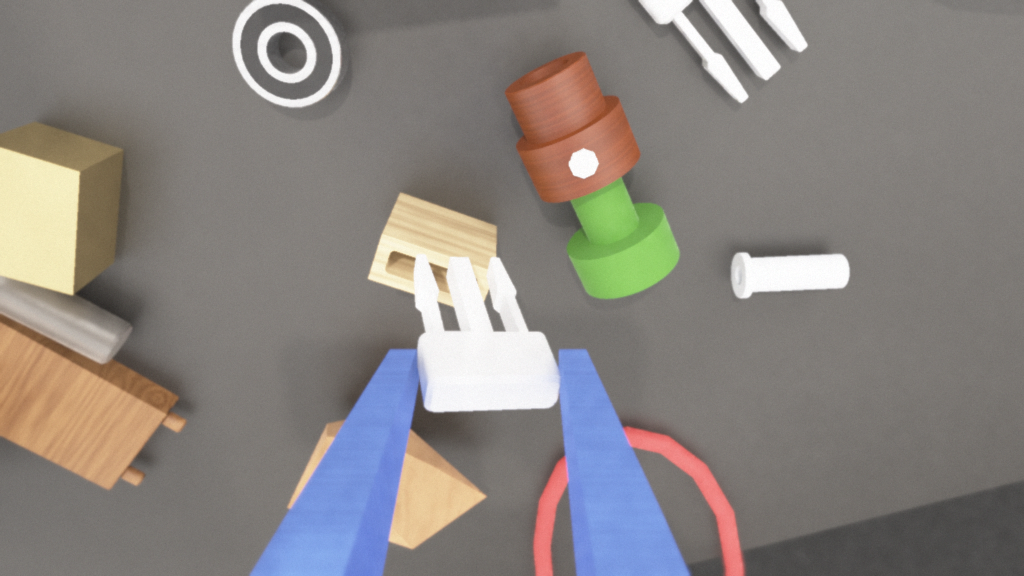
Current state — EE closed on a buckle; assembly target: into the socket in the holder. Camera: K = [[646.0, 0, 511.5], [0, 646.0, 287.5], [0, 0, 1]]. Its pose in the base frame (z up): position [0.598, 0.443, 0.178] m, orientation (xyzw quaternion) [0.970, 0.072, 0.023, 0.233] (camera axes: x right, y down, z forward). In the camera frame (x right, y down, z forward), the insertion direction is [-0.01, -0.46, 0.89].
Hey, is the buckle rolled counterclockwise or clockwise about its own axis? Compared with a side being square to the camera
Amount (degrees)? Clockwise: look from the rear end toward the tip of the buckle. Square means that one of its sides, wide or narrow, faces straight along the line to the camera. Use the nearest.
23 degrees clockwise

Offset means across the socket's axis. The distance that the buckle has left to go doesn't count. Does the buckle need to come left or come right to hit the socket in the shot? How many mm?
Left, 5.6 mm

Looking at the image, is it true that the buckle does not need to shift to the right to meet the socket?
Yes

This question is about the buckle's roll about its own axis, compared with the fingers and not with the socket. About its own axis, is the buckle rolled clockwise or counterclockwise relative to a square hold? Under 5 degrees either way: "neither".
clockwise

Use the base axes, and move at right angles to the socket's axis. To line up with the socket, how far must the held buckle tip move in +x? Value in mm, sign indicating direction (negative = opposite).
-6.1

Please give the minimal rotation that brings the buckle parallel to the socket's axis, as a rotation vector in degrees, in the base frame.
[-8, -14, 0]

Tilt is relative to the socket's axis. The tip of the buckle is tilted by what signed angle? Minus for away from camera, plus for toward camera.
+7°

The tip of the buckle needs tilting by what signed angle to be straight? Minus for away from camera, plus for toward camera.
-7°

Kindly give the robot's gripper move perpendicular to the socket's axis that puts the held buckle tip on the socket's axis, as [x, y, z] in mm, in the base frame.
[-6.1, -6.5, 0.0]

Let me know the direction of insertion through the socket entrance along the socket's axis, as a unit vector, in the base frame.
[0.00, 0.00, -1.00]

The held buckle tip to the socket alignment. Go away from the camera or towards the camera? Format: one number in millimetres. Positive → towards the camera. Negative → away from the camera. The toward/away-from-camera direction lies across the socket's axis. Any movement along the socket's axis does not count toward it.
-6.9

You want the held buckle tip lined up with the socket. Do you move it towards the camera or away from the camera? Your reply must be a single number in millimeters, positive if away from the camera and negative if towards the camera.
6.9

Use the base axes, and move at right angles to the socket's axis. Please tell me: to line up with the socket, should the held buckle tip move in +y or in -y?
-y

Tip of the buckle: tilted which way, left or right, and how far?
15° to the left

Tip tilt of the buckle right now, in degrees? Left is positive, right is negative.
+15°

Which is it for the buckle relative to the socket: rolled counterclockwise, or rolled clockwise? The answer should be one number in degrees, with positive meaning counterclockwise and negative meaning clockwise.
10

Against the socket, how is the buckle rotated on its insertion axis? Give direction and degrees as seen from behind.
Anticlockwise 10°

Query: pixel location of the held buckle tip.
(457, 266)

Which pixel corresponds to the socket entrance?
(431, 275)

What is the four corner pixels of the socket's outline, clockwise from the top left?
(391, 249), (479, 278), (470, 300), (383, 272)

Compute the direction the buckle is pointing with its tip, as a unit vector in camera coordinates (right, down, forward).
[-0.24, -0.59, 0.77]

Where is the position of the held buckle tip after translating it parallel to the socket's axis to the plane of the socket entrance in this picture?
(458, 255)
